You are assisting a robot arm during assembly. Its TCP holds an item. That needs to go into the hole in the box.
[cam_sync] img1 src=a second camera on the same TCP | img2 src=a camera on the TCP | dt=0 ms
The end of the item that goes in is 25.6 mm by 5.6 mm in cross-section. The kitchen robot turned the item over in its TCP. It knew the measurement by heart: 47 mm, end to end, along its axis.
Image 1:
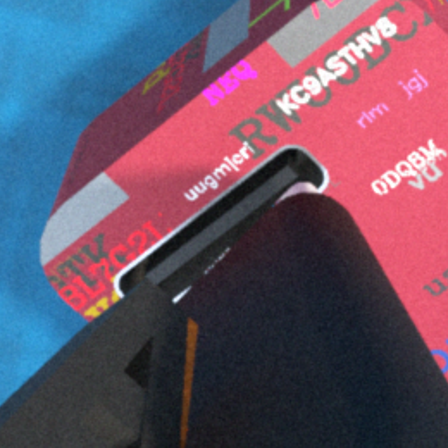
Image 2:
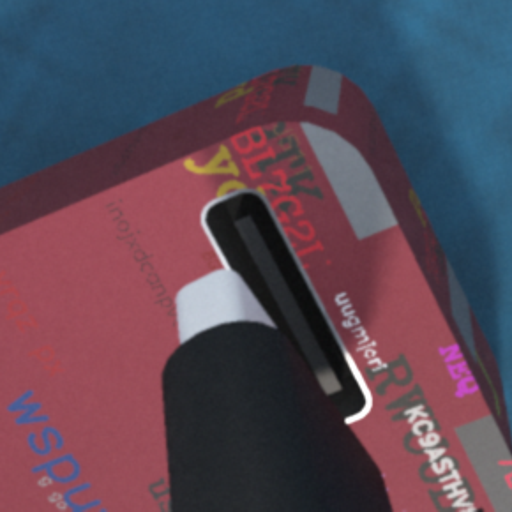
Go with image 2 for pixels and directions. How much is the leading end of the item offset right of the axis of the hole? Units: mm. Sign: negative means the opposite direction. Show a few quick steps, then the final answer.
Tip at [267, 368], hole at [288, 312]
Gap along the axis ≈ 7.2 mm
Pushed straight in, it lands at [276, 320]
Its miss has a component of 10.1 px left
Scale that way ≈ 10.52 px/mm
Offset = 10.1 / 10.52 = 1.0 mm
Answer: -1.0
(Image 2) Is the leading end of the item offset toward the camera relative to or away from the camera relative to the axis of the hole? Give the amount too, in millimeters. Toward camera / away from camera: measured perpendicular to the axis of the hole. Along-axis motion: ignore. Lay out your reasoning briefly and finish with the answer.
Image 2: tip at [267, 368], hole at [288, 312]
Image 1: tip at [227, 289], hole at [219, 232]
Let g be the gap along the axis, d the offset away from image 2's camera, and s the offset to the right in image 2
s ≈ -1.0 mm
In image 2 it looks 4.9 mm out along the axis: 0.55 g + 0.83 d + 0.01 s = 4.9
In image 1 it looks 5.1 mm out along the axis: 0.62 g - 0.16 d - 0.77 s = 5.1
Solving: g = 7.3 mm, d = 1.1 mm
Answer: 1.1 mm away
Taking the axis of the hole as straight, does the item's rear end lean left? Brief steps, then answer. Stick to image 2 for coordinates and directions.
Tip at [267, 368]
10 mm back along its center line: [286, 466]
If it were straight, that would be at [251, 449]
The difference has a component of 37.8 px right
At about 12.75 px/mm, that's 37.8 / 12.75 = 3.0 mm
Its rear end leans asin(3.0 / 10) = 17° that way, so its tip points left
Answer: no
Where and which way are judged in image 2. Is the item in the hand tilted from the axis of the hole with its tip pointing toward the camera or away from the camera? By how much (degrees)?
9° toward
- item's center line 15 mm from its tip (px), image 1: [239, 370]
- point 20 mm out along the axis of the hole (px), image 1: [205, 395]
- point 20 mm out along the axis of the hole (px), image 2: [261, 466]
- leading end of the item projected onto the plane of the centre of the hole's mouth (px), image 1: [230, 238]
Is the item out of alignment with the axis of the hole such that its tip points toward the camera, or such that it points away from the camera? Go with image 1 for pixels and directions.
away
